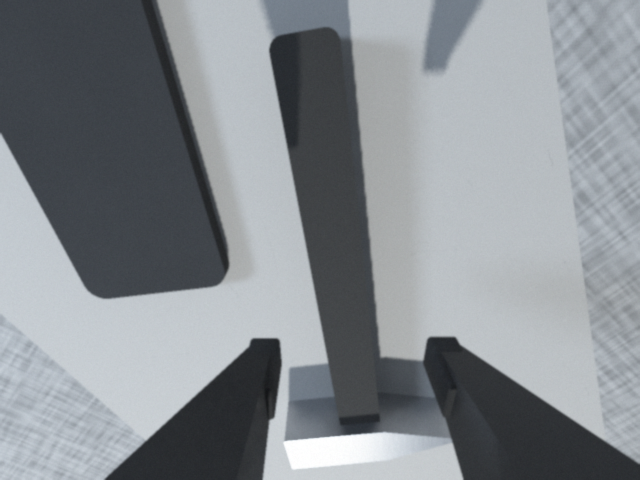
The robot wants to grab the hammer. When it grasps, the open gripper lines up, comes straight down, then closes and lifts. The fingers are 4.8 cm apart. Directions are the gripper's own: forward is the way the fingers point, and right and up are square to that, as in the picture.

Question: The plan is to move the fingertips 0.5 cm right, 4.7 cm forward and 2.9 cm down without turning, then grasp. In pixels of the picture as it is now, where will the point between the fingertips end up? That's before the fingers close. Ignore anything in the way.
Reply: (351, 324)

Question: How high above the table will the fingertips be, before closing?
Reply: 2.5 cm

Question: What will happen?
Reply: The fingers miss it, and close on air.

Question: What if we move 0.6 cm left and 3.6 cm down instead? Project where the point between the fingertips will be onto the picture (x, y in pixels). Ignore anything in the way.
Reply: (334, 421)

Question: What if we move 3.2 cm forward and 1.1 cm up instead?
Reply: (346, 273)

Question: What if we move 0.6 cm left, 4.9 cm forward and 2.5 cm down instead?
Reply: (329, 315)
